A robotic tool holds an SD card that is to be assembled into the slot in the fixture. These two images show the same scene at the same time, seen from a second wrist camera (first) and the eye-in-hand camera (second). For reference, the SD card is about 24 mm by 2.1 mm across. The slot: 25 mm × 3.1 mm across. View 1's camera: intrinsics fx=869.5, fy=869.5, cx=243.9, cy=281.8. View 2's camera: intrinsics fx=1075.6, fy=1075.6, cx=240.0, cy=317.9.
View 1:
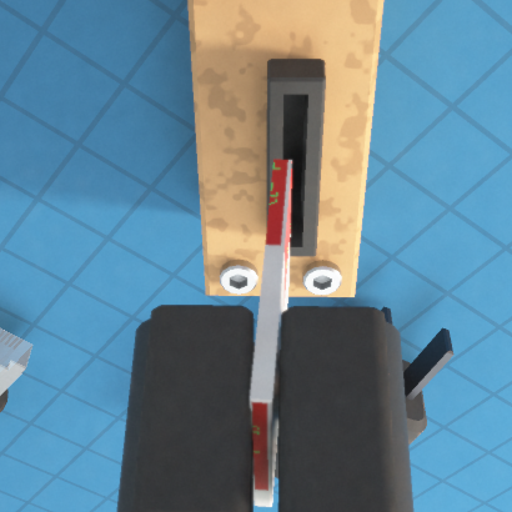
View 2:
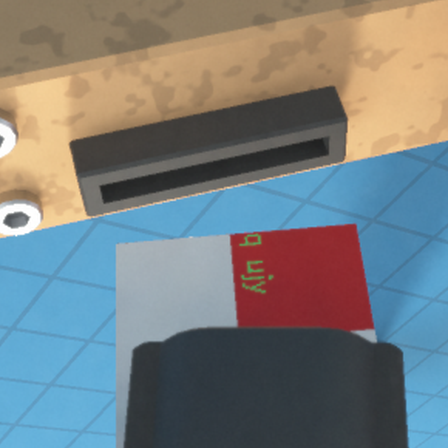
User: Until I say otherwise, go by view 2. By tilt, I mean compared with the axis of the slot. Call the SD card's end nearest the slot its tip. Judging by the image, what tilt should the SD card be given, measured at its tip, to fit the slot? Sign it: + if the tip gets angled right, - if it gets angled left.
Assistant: -9.2°
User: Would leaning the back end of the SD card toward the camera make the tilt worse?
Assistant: Yes
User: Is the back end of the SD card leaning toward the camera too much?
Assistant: Yes
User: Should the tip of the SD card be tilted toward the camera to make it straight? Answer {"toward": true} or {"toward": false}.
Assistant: {"toward": true}
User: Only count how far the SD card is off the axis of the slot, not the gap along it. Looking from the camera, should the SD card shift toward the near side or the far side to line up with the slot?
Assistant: Far side
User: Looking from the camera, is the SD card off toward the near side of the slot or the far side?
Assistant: Near side
